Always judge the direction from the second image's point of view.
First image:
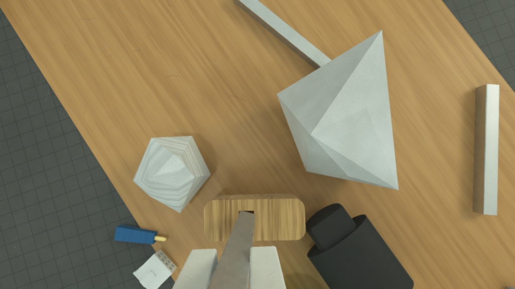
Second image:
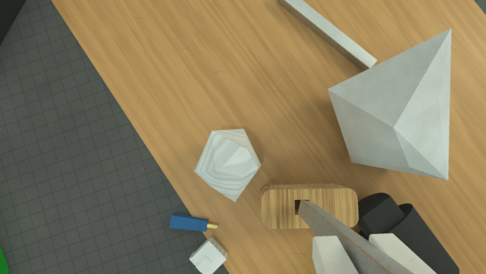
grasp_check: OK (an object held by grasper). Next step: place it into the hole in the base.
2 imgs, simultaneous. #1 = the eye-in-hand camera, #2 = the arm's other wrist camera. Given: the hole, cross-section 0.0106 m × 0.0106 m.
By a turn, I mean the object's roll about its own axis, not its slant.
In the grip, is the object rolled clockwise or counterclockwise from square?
clockwise
